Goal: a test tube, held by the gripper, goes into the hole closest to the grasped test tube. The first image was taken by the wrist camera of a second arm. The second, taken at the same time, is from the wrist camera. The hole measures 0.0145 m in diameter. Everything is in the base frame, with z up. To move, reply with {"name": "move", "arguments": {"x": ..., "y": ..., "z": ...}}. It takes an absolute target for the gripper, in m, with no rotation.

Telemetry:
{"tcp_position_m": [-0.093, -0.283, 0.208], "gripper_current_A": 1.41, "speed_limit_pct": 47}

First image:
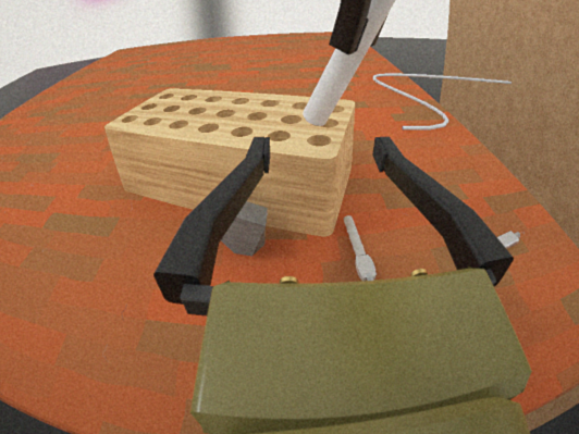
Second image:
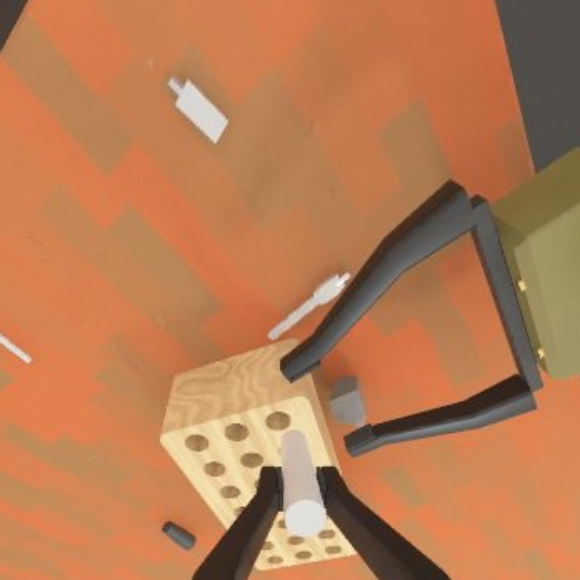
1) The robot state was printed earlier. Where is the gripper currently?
[-0.093, -0.283, 0.208]
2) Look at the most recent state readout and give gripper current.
1.41 A
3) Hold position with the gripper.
{"name": "move", "arguments": {"x": -0.093, "y": -0.283, "z": 0.208}}
